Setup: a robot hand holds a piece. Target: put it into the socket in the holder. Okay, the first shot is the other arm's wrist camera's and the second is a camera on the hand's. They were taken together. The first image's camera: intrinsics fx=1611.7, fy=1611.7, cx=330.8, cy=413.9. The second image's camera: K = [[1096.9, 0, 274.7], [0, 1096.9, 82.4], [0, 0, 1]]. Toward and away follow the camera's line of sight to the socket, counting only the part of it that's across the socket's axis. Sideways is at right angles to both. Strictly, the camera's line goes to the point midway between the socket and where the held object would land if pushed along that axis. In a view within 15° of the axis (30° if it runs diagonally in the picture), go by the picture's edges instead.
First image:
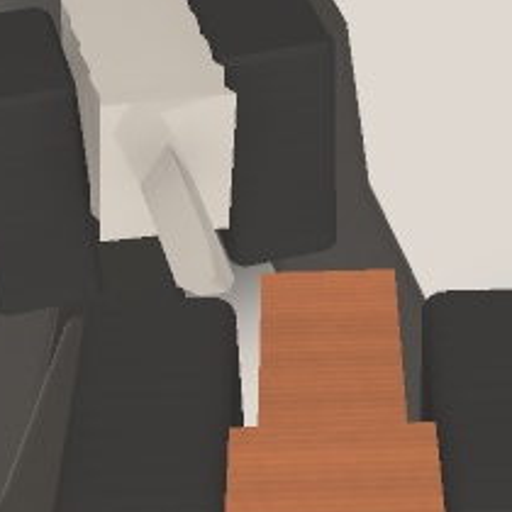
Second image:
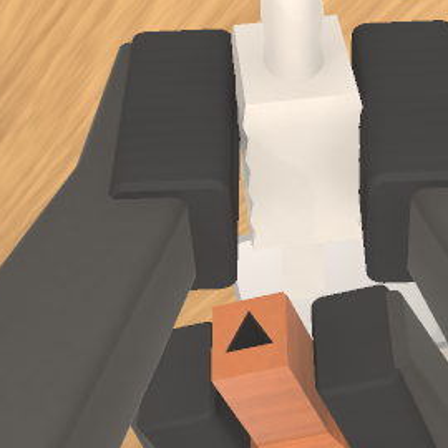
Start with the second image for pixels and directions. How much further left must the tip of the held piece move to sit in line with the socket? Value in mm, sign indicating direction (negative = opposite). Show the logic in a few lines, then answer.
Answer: Tip at (302, 294), socket at (248, 335)
Gap along the axis ≈ 5.7 mm
Pushed straight in, it lands at (318, 323)
Its miss has a component of 65.8 px right
Scale that way ≈ 9.15 px/mm
Offset = 65.8 / 9.15 = 7.2 mm
Final answer: 7.2
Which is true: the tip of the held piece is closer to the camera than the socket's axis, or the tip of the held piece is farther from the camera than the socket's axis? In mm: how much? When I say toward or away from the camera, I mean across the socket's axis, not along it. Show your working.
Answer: Tip at (302, 294), socket at (248, 335)
Gap along the axis ≈ 5.7 mm
Pushed straight in, it lands at (318, 323)
Its miss has a component of 26.7 px closer to the camera
Scale that way ≈ 7.4 px/mm
Offset = 26.7 / 7.4 = 3.6 mm
Final answer: closer, 3.6 mm
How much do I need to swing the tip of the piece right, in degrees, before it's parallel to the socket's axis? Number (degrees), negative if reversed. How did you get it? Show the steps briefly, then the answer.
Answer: Tip at (302, 294)
30 mm back along its center line: (294, 72)
If it were straight, that would be at (199, 105)
The difference has a component of 98.3 px right
At about 11.35 px/mm, that's 98.3 / 11.35 = 8.7 mm
Its tail end leans asin(8.7 / 30) = 17° that way, so its tip points left
Final answer: 17
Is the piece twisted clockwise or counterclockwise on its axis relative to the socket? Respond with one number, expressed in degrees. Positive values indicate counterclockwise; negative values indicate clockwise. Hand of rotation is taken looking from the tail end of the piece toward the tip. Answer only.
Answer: 6
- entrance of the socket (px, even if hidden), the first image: (329, 329)
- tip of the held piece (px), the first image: (214, 287)
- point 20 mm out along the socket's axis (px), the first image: (325, 171)
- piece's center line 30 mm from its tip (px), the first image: (124, 62)
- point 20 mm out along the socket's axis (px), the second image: (181, 228)
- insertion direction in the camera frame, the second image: [0.32, 0.68, 0.66]
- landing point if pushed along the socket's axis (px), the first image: (211, 337)
